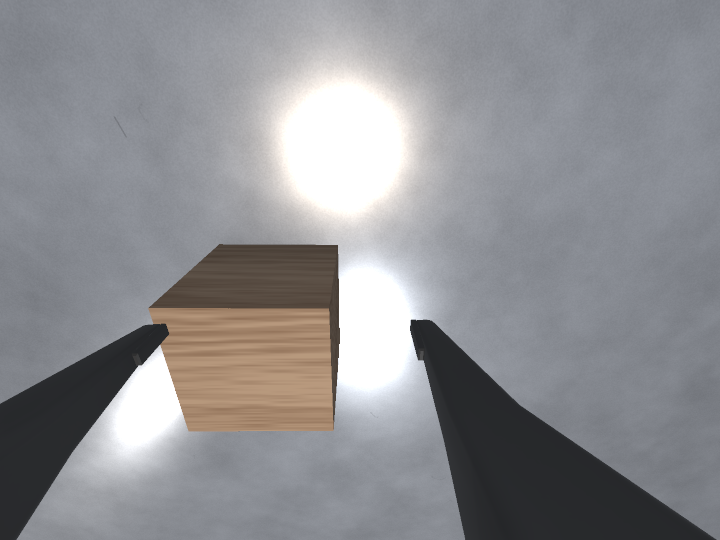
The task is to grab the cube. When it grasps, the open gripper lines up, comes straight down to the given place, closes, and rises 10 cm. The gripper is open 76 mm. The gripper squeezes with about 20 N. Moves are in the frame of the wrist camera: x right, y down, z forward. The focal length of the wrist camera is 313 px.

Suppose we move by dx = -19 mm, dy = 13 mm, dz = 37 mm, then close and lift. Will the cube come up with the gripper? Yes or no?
Yes

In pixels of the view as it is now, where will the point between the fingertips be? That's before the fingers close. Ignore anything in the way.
[265, 340]

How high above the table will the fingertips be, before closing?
38 mm
